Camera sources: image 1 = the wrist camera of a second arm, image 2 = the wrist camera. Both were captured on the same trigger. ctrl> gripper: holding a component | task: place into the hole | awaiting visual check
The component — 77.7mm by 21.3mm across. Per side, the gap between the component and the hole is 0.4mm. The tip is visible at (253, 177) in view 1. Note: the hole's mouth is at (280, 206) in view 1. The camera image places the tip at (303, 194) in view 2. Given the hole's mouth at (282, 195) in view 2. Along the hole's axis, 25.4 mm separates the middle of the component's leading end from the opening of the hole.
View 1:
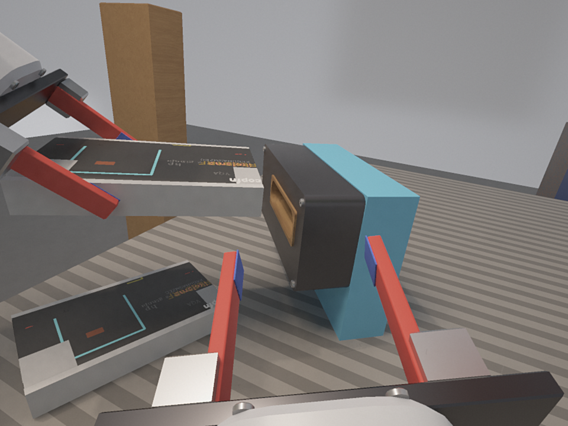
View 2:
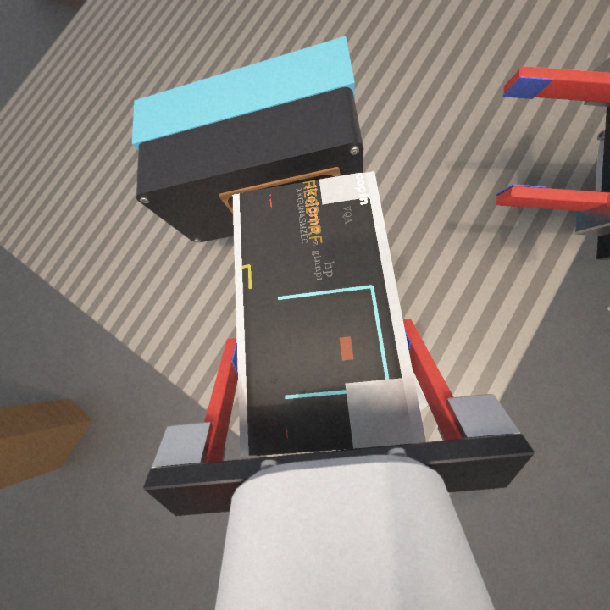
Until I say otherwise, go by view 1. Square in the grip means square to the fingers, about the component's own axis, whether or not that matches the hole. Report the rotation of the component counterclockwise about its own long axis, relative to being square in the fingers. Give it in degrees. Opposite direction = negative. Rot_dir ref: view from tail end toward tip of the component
3
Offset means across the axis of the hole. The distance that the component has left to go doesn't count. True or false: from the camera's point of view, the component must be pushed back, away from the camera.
True
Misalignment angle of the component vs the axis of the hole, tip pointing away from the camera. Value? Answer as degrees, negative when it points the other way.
0
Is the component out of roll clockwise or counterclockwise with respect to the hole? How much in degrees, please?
clockwise, 4 degrees
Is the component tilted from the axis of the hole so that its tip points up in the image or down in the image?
down
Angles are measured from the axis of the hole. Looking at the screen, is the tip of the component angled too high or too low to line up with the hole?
Too low
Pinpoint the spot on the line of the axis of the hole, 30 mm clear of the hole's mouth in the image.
(242, 207)
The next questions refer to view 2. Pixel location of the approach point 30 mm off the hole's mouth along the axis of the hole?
(285, 233)
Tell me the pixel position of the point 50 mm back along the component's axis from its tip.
(312, 277)
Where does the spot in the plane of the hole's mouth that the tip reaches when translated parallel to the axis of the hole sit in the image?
(298, 157)
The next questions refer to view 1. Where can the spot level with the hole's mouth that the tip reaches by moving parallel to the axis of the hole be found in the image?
(289, 177)
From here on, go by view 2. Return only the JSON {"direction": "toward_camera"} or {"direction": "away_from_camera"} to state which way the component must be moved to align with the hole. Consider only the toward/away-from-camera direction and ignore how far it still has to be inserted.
{"direction": "away_from_camera"}
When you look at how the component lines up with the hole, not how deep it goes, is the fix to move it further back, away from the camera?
Yes
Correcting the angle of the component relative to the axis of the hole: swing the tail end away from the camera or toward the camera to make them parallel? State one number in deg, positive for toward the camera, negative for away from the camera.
-1
